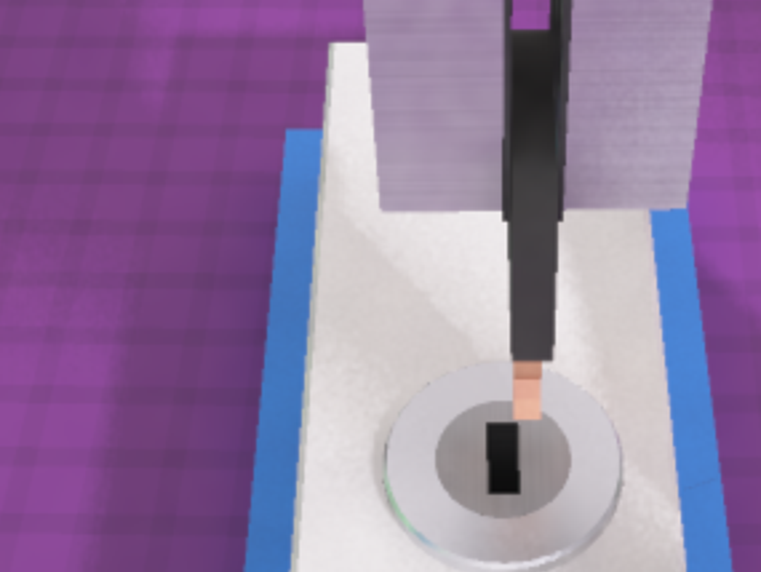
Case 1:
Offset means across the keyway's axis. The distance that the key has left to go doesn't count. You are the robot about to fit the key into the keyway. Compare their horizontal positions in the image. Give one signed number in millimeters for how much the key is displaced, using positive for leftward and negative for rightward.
-2.2 mm
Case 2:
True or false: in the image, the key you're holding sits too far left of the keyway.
False
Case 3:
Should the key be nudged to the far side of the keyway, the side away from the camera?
No
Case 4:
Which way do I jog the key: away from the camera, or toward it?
toward
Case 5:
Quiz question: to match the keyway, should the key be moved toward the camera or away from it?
Toward it
